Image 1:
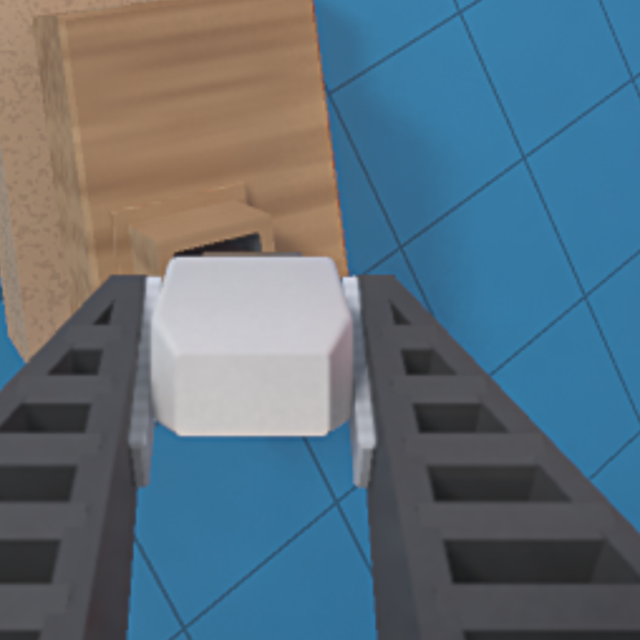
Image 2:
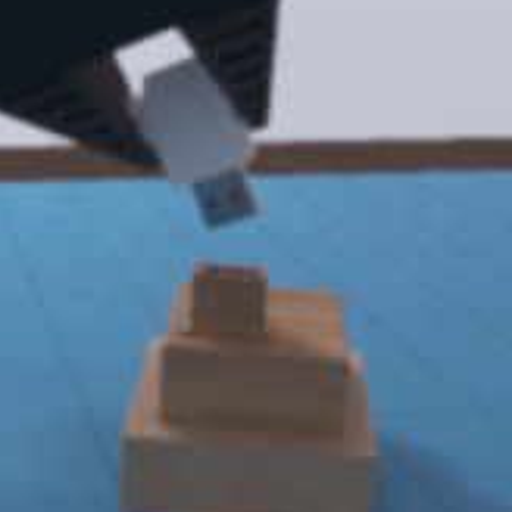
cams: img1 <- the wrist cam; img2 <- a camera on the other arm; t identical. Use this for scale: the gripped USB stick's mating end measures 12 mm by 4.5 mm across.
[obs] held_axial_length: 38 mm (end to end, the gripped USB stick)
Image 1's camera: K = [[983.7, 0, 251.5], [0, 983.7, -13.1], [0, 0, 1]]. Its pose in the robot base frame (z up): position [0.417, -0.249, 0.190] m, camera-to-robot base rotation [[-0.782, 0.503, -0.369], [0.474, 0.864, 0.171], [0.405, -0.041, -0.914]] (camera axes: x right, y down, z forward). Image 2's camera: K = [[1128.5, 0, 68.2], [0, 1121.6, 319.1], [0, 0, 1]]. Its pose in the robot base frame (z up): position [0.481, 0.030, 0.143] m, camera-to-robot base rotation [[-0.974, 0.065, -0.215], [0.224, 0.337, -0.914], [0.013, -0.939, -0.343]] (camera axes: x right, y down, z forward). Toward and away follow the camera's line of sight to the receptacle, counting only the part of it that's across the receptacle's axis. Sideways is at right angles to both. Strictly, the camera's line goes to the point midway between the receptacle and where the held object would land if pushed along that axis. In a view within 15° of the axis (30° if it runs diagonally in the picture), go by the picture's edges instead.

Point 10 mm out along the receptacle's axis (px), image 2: (233, 227)
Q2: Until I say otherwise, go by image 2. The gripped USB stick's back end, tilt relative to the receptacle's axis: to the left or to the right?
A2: Left
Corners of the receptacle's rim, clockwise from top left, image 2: (203, 265), (259, 268), (259, 275), (201, 271)
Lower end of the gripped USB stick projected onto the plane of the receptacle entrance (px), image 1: (217, 251)
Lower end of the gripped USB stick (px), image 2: (234, 220)
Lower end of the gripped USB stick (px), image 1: (251, 269)
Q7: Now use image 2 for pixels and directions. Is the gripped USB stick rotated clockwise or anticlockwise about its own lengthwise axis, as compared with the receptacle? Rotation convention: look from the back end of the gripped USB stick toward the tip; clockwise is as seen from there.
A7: Clockwise
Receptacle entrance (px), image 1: (219, 261)
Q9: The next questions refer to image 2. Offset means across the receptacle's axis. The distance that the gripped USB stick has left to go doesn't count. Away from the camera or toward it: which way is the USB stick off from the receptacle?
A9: away
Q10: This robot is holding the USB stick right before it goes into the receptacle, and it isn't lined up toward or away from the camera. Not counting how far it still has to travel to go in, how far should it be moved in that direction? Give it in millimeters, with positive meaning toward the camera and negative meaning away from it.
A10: +1.3 mm
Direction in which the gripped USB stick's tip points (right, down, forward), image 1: [0.00, 0.00, 1.00]
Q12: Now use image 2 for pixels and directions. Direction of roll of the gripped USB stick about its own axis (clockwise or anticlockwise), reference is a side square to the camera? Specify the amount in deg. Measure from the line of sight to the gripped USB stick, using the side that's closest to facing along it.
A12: Clockwise, 15°
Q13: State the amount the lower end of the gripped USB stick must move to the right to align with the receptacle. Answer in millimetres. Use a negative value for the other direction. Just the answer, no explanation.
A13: 0.0
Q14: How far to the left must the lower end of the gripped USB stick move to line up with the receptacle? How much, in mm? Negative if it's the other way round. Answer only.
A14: 0.0
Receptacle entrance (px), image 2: (231, 270)
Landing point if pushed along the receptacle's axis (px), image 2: (231, 268)
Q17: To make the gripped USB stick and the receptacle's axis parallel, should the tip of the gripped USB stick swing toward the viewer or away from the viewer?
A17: Away
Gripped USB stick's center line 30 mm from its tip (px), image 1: (251, 361)
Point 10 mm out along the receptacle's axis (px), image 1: (249, 278)
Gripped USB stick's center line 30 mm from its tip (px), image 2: (185, 94)
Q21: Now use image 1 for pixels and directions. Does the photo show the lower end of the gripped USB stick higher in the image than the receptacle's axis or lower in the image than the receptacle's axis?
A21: Higher
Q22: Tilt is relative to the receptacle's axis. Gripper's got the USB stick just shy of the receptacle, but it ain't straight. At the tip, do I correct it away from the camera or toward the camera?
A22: Toward
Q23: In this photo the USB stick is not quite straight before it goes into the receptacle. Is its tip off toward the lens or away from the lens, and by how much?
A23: Away from the lens, 20°
